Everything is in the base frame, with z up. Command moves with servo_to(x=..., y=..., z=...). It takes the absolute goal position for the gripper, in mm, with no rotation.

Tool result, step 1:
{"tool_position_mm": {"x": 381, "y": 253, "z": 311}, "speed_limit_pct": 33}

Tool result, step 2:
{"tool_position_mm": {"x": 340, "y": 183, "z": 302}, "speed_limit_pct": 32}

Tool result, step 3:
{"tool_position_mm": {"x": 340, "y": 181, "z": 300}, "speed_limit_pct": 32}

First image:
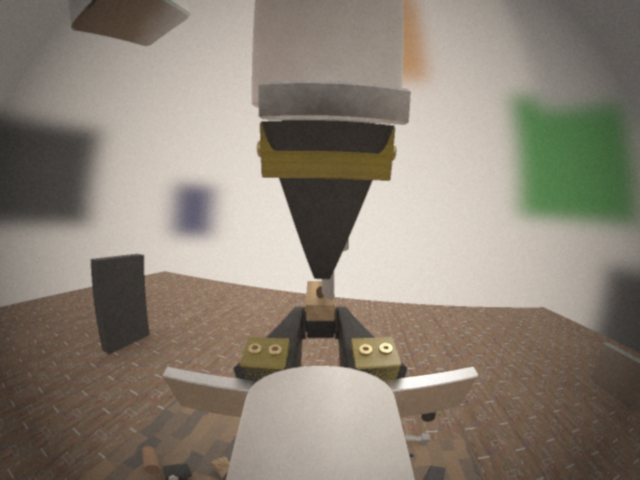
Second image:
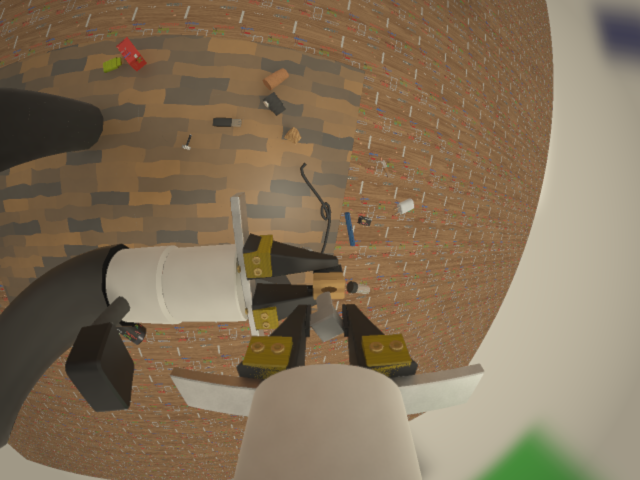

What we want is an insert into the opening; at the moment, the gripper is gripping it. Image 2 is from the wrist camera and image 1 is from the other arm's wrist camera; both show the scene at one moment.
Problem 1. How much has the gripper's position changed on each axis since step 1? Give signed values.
{"x": -41, "y": -72, "z": -11}
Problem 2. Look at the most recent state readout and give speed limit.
32%
